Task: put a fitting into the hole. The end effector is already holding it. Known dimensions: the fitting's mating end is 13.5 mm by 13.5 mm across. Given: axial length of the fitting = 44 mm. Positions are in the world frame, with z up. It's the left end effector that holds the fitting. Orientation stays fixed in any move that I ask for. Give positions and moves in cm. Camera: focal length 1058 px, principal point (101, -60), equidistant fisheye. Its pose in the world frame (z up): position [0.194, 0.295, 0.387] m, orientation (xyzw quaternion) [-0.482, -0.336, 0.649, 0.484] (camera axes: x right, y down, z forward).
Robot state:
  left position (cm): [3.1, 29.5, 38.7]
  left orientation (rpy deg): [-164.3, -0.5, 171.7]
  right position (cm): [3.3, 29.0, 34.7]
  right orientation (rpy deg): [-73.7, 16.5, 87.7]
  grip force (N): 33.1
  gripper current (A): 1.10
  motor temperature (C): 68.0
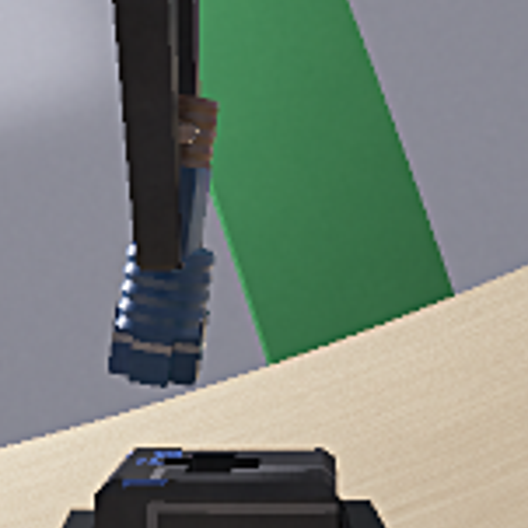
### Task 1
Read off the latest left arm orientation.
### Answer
[-164.3, -0.5, 171.7]
